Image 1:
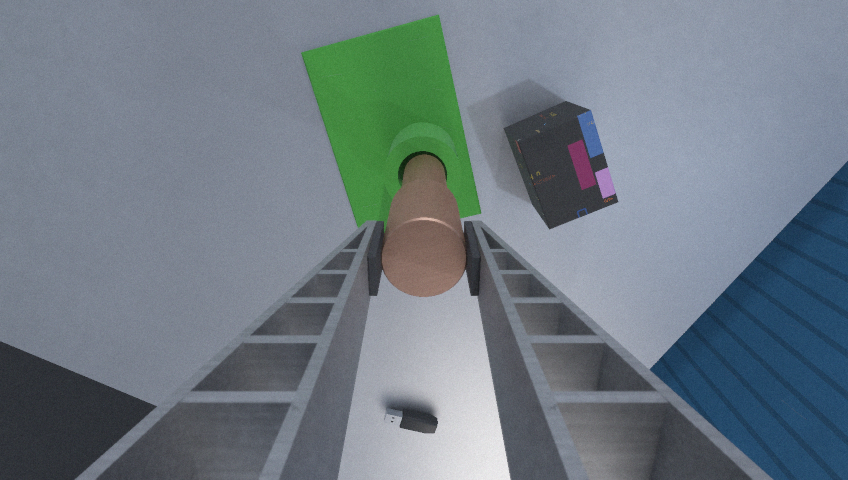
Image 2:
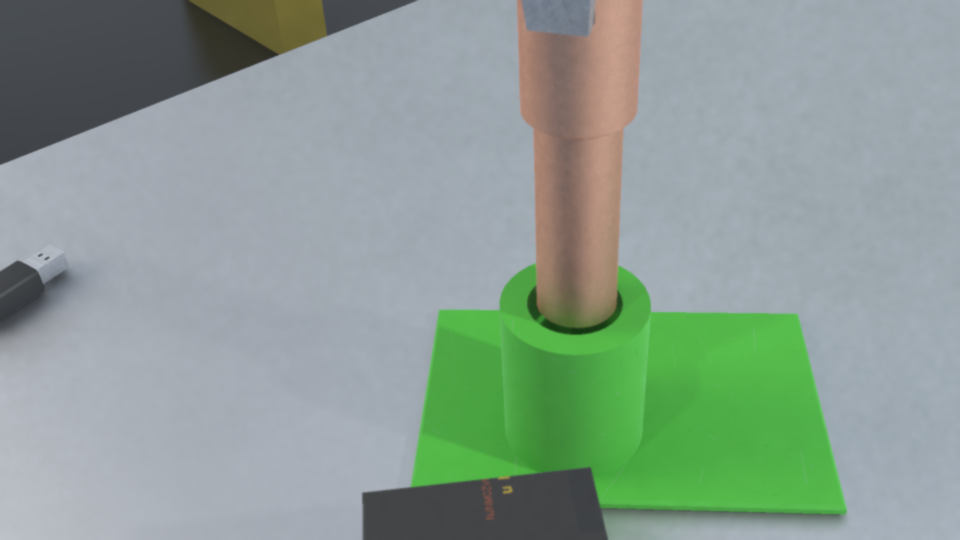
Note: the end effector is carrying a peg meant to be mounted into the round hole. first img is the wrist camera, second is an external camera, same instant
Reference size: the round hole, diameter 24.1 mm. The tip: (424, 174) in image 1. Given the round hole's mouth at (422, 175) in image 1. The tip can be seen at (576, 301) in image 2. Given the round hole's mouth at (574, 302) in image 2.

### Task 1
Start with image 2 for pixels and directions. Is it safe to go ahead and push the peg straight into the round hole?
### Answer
Yes. It's lined up and straight, so slide it straight in.
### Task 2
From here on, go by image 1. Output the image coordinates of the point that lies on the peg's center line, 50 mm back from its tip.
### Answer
(424, 207)
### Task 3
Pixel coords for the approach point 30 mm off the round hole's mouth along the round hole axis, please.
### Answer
(422, 193)
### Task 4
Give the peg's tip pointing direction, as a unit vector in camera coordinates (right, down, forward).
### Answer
[0.00, -0.38, 0.92]
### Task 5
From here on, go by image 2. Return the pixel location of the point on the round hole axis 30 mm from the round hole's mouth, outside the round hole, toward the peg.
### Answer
(575, 204)
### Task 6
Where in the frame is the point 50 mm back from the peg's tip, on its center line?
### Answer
(578, 127)
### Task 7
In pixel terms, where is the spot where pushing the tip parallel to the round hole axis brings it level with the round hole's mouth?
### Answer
(576, 305)
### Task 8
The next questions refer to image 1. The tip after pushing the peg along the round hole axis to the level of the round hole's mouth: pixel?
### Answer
(424, 174)
